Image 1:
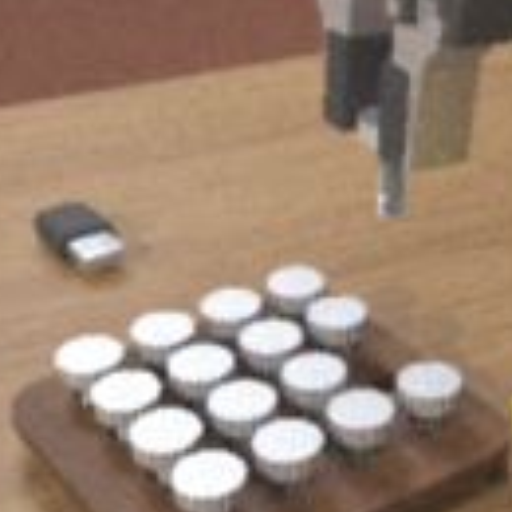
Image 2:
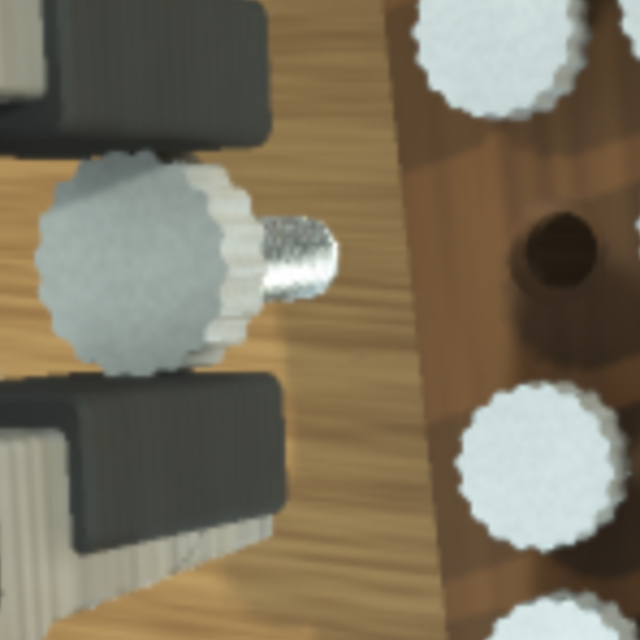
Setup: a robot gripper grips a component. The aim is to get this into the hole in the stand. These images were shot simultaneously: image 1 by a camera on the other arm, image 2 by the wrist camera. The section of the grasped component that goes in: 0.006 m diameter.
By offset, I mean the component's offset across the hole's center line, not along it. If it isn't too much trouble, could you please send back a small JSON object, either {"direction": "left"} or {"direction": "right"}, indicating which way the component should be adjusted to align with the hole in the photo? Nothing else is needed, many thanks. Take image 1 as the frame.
{"direction": "left"}

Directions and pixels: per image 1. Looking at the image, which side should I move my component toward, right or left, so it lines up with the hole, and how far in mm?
Left, 3 mm

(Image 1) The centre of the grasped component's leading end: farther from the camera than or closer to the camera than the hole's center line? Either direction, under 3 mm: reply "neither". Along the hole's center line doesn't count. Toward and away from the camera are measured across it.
neither

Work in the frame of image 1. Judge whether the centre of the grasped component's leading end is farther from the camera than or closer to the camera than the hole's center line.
Farther
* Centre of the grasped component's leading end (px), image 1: (390,213)
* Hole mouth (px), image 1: (382,381)
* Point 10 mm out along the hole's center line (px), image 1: (381,345)
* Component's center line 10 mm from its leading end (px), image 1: (391,171)
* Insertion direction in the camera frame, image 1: [-0.01, 0.86, 0.50]
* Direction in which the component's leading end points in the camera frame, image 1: [-0.03, 0.88, 0.48]
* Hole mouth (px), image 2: (555,250)
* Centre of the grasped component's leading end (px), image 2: (303,257)
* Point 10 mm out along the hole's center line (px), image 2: (514,251)
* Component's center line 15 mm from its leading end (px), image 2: (192,262)
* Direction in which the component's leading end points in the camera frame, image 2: [0.43, -0.15, 0.89]
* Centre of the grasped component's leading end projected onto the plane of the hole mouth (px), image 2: (522,253)
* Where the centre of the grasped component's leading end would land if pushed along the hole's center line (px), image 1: (393,377)

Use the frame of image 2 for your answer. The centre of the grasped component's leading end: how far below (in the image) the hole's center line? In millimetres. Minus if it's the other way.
0

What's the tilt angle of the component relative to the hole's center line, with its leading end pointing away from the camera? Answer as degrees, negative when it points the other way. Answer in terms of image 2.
-1.7

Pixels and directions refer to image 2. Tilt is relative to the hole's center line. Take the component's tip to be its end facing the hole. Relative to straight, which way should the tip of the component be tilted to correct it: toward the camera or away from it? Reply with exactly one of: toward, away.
away

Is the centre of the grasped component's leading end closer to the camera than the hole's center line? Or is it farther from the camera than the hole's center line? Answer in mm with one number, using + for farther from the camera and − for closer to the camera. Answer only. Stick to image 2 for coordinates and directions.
3

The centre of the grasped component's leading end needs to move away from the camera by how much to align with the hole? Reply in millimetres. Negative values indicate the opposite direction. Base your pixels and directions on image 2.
-3
